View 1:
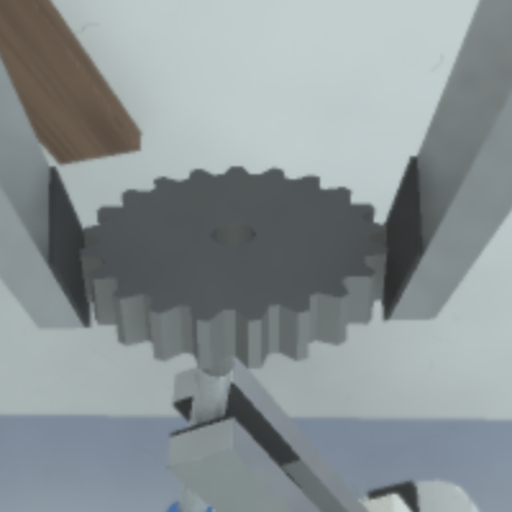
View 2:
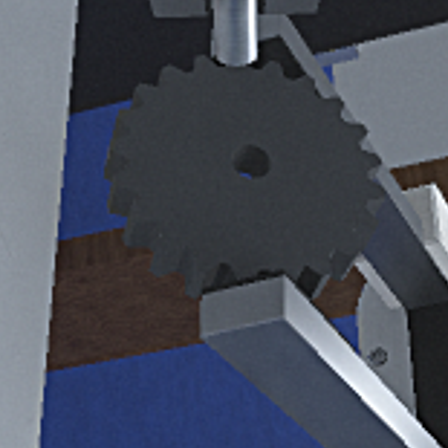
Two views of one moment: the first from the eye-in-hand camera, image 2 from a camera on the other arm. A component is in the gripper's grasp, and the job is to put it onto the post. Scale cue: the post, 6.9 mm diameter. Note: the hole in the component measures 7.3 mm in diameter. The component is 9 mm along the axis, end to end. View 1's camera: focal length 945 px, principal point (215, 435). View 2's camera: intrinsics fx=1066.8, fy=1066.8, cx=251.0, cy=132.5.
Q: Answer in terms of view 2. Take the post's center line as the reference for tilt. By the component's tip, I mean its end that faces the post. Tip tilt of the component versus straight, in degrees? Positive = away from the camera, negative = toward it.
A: -8.2°

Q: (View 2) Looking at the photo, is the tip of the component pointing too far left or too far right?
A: It's pointing too far right.

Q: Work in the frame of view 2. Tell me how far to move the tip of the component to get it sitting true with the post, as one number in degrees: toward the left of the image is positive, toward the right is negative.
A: 13.9°

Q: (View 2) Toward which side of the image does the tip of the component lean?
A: Right

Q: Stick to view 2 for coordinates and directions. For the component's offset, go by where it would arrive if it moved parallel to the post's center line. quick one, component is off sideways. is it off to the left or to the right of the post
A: to the right

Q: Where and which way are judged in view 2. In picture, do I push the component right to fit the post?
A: No

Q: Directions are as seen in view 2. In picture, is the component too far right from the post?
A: Yes
